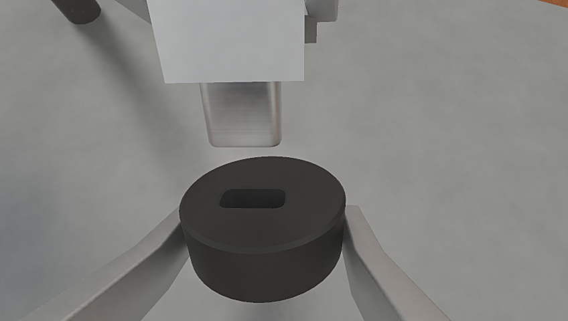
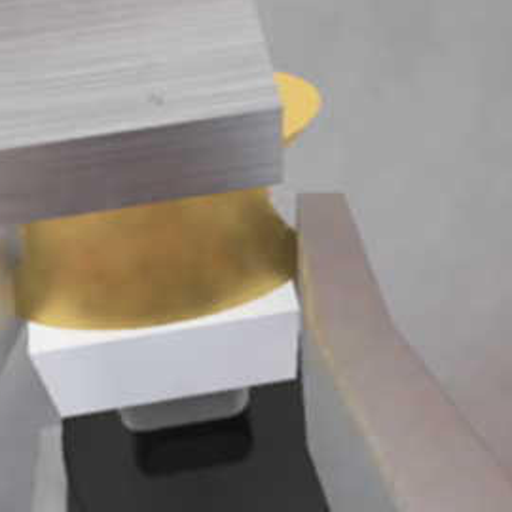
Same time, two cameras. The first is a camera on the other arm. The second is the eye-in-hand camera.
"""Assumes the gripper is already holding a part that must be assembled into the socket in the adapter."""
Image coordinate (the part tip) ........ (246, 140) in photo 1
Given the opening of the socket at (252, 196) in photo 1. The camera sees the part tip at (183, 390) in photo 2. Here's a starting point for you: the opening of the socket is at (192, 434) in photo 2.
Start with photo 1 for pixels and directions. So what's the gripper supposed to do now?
It's lined up and straight, so push it straight in.
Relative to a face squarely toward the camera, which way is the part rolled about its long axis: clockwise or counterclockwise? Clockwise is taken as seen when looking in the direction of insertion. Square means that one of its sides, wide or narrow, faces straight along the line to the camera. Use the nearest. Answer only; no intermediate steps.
clockwise
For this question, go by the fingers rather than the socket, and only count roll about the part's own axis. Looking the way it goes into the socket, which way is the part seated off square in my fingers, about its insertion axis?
Counterclockwise
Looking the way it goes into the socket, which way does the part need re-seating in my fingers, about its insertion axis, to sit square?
Clockwise
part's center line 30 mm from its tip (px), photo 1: (236, 36)
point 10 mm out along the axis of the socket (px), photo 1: (250, 171)
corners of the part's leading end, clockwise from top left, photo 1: (218, 133), (281, 133), (279, 147), (208, 147)
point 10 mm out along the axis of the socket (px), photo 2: (188, 415)
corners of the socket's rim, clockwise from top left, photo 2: (133, 412), (244, 393), (255, 456), (137, 477)
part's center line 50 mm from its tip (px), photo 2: (152, 239)
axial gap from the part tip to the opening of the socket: 21.5 mm
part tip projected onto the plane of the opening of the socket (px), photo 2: (192, 434)
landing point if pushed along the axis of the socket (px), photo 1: (252, 196)
